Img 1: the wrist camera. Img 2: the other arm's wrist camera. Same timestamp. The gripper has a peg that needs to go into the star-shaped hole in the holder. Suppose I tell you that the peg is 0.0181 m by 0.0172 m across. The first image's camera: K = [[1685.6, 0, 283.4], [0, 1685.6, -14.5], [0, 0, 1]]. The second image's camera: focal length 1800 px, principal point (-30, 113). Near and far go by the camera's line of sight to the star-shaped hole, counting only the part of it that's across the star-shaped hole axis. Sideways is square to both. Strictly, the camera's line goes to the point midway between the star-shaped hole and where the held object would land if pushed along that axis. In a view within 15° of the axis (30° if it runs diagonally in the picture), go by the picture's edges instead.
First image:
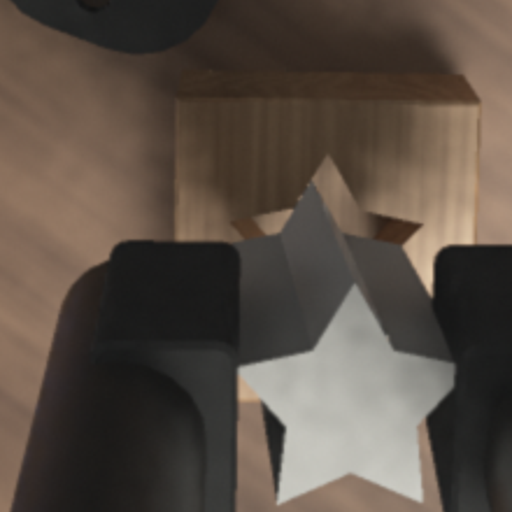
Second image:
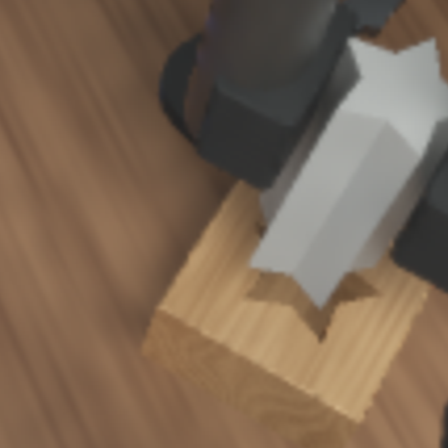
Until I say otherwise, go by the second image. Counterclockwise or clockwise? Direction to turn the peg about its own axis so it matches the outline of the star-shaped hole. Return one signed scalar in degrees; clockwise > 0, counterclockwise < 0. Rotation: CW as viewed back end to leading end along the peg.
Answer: 0
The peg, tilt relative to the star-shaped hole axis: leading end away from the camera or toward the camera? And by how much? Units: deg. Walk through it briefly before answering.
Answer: Leading end at (307, 247)
30 mm back along its center line: (381, 127)
If it were straight, that would be at (366, 130)
The difference has a component of 9.0 px away from the camera
At about 6.56 px/mm, that's 9.0 / 6.56 = 1.4 mm
Its back end leans asin(1.4 / 30) = 3° that way, so its leading end points toward the camera
=> Toward, 3°
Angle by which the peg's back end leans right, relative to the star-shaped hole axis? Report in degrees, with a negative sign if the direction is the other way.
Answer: 3
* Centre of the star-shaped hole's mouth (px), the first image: (325, 253)
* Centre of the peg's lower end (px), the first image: (310, 274)
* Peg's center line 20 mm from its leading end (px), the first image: (329, 334)
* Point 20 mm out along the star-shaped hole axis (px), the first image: (335, 318)
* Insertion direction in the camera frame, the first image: [-0.02, -0.14, 0.99]
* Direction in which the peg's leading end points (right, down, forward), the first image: [-0.07, -0.09, 0.99]
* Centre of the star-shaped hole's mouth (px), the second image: (308, 275)
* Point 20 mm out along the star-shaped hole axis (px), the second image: (345, 204)
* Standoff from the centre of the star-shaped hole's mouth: 6.6 mm
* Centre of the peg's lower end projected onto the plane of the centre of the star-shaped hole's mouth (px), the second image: (296, 269)
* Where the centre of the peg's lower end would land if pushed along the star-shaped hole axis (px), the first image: (307, 255)
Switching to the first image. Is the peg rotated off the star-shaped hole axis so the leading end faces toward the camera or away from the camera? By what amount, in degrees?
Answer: Away, 2°
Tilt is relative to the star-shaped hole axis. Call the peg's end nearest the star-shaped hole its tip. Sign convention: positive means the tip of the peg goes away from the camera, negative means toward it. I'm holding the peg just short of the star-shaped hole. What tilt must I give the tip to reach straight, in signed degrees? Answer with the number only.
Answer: -2
